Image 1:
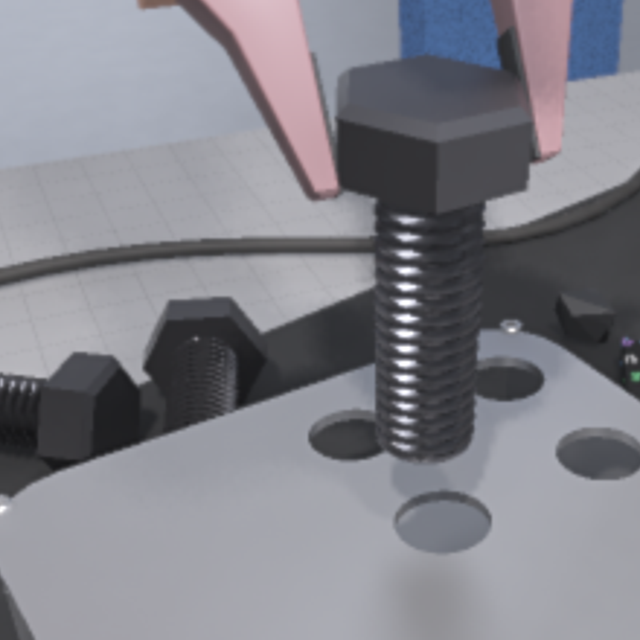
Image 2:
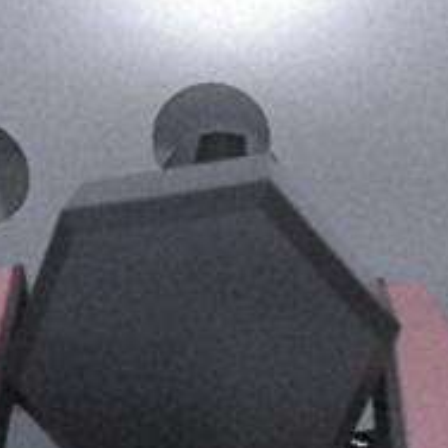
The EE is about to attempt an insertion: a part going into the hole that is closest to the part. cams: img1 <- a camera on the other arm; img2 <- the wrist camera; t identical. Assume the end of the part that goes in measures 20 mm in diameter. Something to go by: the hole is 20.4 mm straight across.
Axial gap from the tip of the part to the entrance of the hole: 19.7 mm
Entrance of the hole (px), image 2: [211, 140]
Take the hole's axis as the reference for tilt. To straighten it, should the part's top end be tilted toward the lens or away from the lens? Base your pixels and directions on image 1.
Away from the lens, 2 degrees.
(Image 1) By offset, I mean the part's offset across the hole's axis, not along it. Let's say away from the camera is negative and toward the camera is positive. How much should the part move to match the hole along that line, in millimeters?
+2.9 mm
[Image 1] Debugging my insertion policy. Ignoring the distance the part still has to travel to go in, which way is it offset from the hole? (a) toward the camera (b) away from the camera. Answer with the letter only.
b
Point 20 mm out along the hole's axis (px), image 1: [441, 442]
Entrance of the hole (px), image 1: [443, 521]
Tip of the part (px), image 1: [424, 436]
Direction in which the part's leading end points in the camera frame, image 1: [-0.05, 0.80, 0.59]
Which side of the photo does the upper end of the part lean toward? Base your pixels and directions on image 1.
The right.
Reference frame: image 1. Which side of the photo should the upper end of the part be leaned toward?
The left.
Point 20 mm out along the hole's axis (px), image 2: [208, 167]
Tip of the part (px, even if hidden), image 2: [222, 191]
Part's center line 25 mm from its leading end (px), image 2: [215, 233]
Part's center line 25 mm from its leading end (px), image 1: [427, 328]
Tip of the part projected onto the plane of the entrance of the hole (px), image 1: [426, 512]
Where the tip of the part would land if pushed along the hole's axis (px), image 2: [222, 162]
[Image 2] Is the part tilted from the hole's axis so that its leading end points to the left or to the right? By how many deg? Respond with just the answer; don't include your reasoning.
1 deg right
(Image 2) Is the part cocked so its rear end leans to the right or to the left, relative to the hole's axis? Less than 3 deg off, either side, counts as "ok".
ok
